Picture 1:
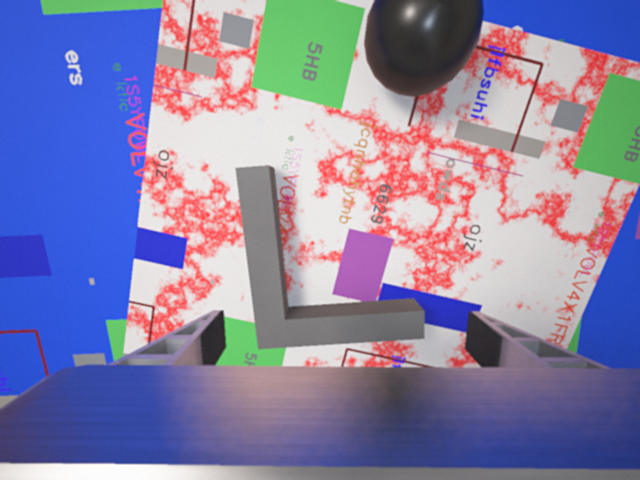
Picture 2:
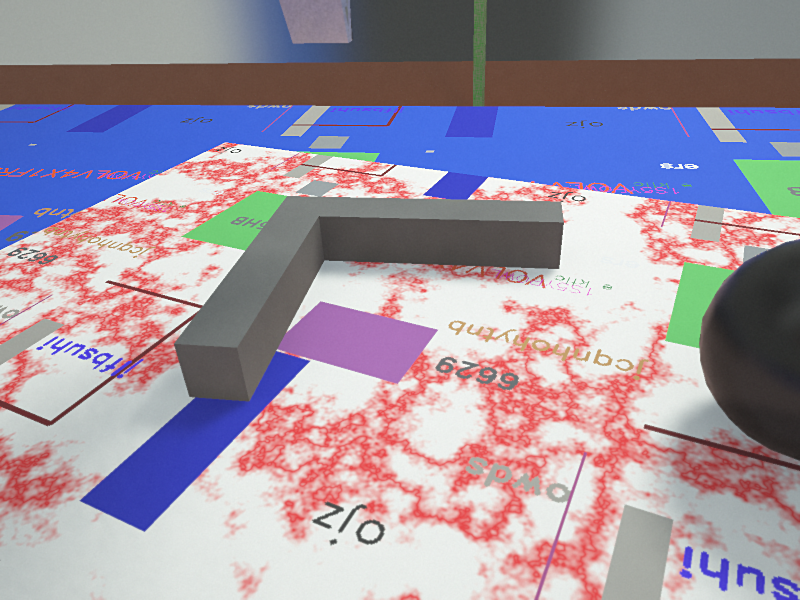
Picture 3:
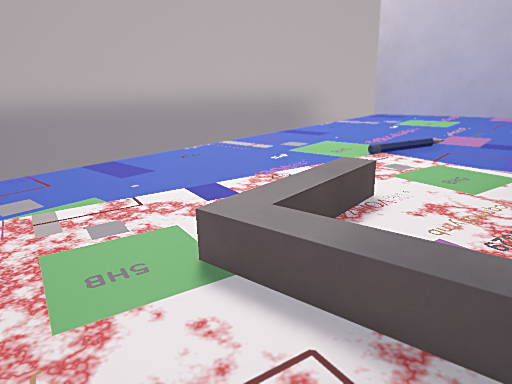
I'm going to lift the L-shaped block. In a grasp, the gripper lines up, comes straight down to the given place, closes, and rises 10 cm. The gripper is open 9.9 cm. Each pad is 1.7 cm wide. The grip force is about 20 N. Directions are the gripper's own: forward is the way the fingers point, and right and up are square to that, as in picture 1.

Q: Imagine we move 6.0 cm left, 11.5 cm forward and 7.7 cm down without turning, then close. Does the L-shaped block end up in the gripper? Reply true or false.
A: false

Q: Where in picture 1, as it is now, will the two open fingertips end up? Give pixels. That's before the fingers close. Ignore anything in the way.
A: (206, 343) and (320, 344)

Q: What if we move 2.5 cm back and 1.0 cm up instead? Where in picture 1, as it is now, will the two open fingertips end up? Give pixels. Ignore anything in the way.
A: (197, 339) and (508, 341)

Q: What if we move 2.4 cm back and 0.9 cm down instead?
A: (202, 389) and (500, 391)
